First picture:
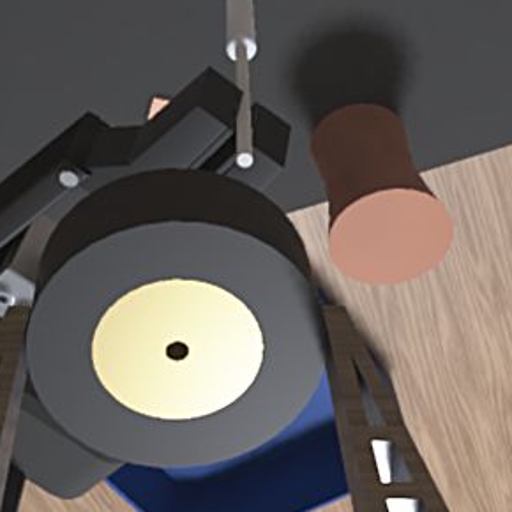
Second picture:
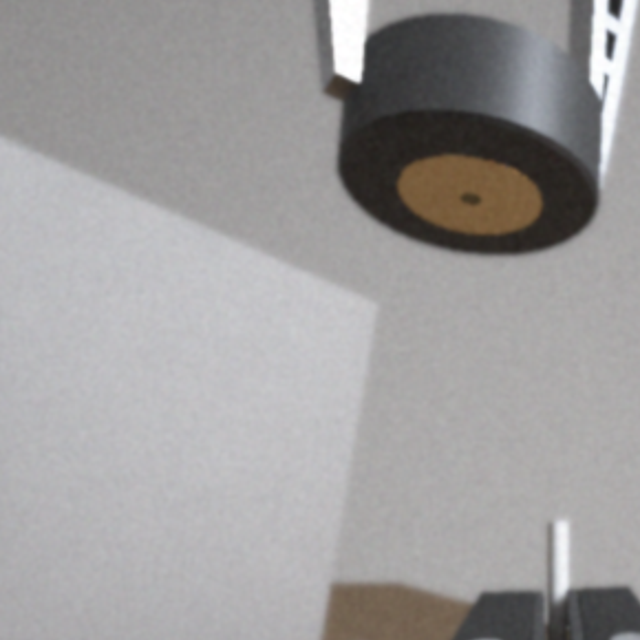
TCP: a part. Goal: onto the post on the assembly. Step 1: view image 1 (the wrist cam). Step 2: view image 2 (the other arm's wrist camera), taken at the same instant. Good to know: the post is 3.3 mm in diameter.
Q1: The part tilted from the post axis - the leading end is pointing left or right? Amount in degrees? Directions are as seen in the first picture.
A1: 4° left

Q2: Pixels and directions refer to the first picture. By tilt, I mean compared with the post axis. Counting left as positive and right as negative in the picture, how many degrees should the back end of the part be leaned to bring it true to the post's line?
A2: 4°

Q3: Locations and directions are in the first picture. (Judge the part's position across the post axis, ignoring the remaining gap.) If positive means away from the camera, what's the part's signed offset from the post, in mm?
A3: -8.3 mm

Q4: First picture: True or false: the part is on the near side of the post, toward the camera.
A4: True

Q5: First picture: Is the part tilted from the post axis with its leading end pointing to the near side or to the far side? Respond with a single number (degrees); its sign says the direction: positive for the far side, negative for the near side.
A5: 0

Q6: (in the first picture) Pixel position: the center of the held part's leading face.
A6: [174, 285]

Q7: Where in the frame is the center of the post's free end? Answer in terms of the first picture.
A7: [244, 160]

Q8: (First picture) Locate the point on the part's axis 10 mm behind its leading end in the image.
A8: [176, 326]

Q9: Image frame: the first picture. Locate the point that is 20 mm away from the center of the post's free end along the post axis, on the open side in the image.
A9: [246, 210]

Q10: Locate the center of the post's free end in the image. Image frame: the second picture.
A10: [557, 521]

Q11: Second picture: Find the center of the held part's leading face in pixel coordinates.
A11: [471, 199]

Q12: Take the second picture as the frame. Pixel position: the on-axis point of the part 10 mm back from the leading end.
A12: [475, 144]

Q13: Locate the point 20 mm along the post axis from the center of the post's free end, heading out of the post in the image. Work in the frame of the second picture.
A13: [557, 405]

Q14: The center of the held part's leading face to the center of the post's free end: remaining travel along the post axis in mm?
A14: 55.6 mm

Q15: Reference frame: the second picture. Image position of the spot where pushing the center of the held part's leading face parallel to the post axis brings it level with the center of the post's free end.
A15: [468, 521]

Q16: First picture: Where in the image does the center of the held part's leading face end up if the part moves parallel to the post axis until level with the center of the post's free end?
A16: [187, 124]
